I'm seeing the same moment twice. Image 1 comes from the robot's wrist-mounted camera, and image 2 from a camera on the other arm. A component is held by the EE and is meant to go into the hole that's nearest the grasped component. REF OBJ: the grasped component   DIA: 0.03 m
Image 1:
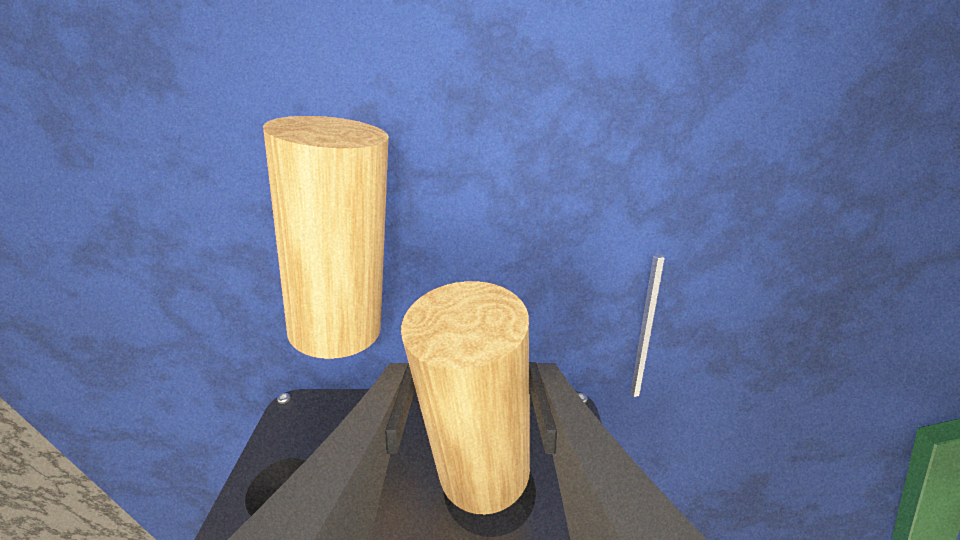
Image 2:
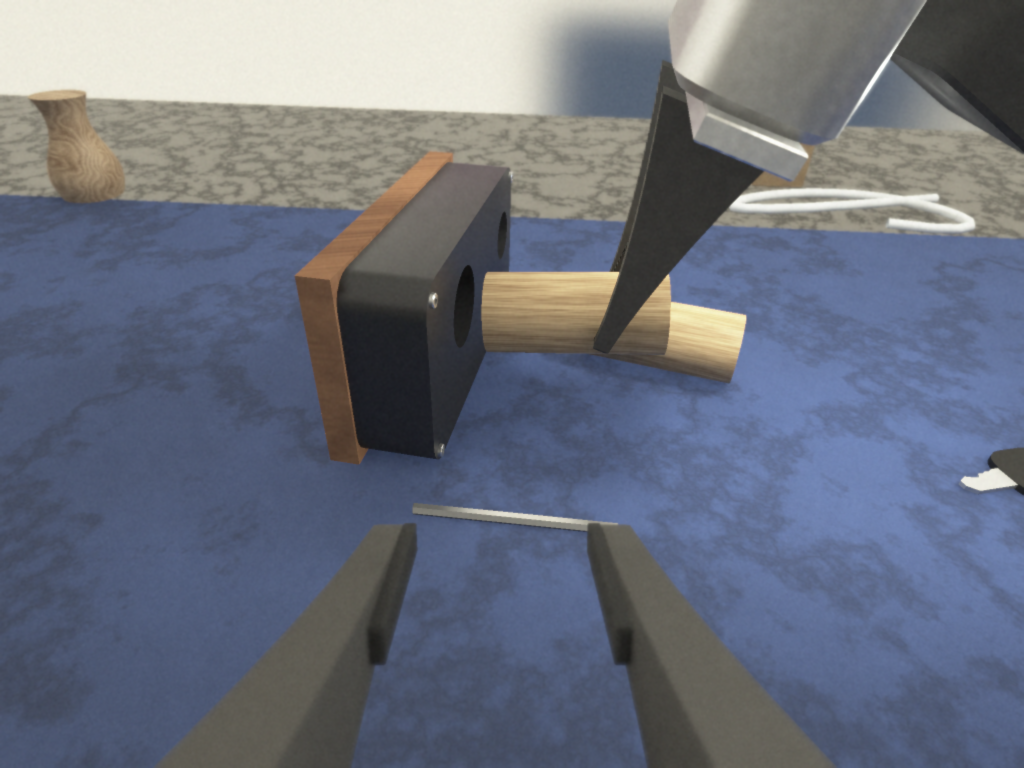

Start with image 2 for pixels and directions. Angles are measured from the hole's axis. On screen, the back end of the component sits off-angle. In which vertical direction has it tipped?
Up

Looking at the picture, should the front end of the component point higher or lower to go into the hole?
higher

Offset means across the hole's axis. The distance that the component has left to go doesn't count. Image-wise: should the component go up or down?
Up

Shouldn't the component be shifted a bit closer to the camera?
Yes

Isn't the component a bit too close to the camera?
No

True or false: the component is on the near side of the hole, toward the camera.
False

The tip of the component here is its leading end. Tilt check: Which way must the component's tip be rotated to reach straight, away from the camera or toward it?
The tip must be rotated 2° away from the camera.
